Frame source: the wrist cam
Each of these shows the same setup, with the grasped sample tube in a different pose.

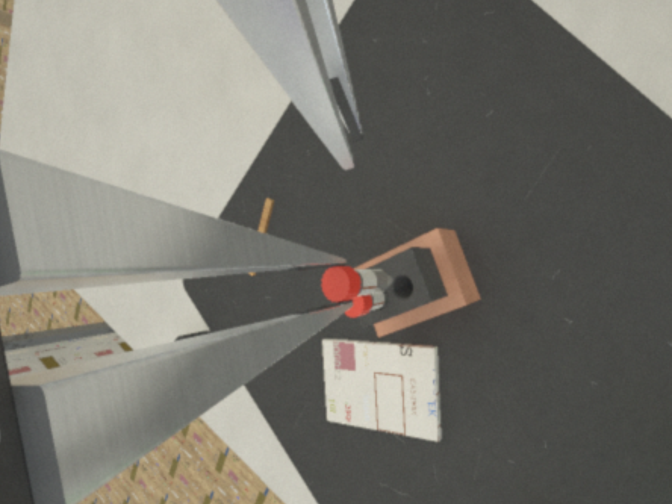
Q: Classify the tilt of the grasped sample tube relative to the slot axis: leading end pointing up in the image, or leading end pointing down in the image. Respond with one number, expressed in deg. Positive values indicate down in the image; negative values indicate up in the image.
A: 2

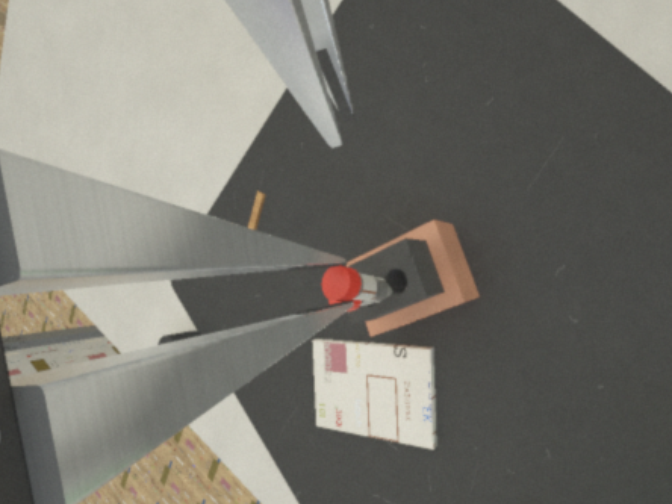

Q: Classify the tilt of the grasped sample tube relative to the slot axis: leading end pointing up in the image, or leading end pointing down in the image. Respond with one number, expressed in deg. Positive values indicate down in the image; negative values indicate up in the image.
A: 10

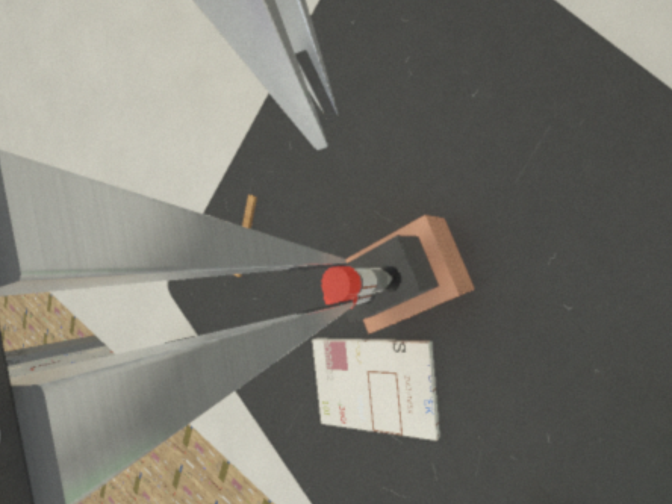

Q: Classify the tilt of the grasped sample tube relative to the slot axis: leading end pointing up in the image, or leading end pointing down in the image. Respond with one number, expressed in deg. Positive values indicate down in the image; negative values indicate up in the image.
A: 2

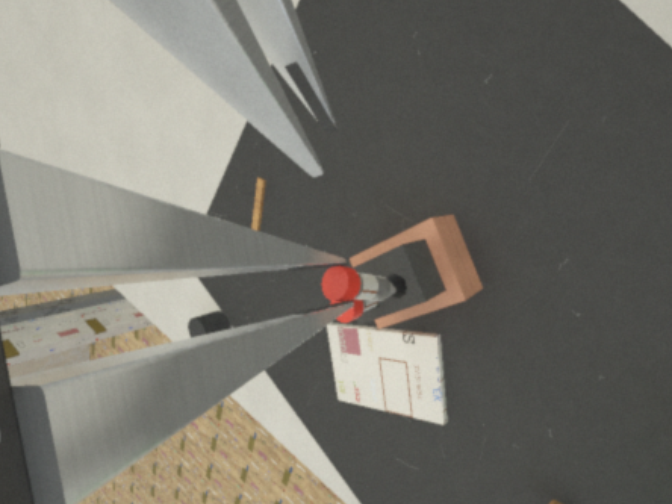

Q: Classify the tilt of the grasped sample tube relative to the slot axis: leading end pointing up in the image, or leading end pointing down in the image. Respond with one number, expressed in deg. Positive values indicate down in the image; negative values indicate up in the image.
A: 18

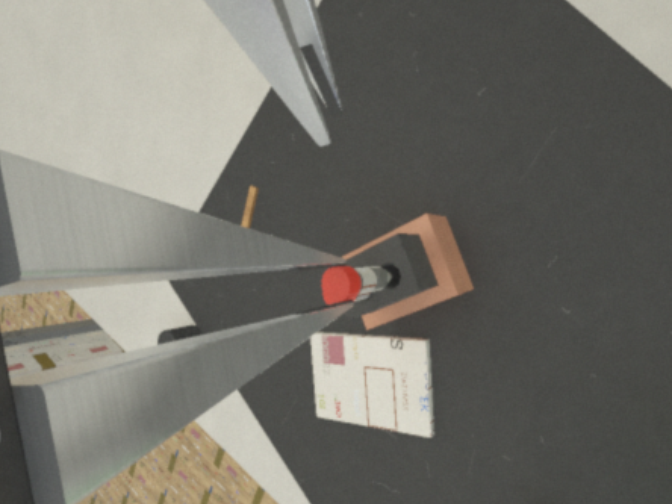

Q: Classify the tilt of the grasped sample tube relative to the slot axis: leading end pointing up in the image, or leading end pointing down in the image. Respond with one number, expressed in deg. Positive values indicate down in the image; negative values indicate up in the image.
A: 0

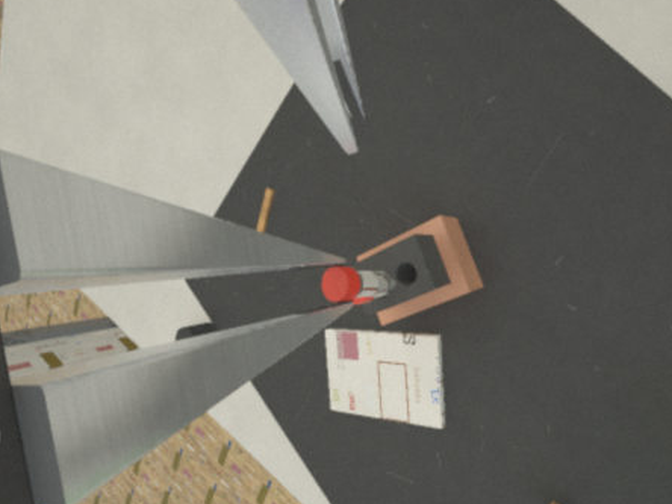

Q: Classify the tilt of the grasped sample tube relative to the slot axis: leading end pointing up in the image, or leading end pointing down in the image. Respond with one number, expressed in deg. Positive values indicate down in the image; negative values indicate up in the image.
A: 6

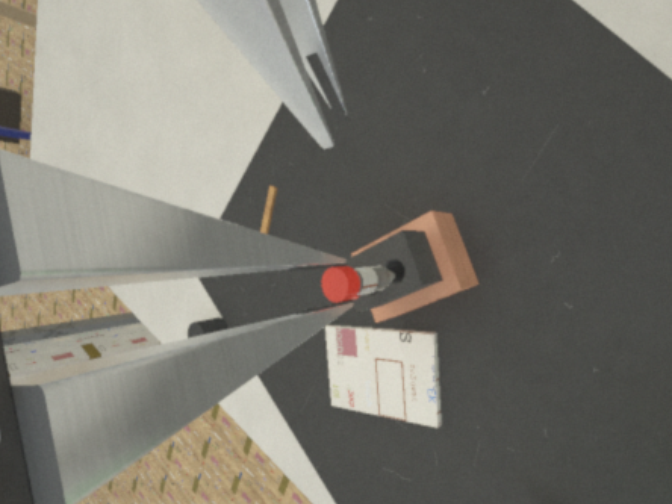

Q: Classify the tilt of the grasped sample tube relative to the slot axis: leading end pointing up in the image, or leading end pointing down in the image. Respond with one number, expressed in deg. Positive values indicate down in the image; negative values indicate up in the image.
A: 0
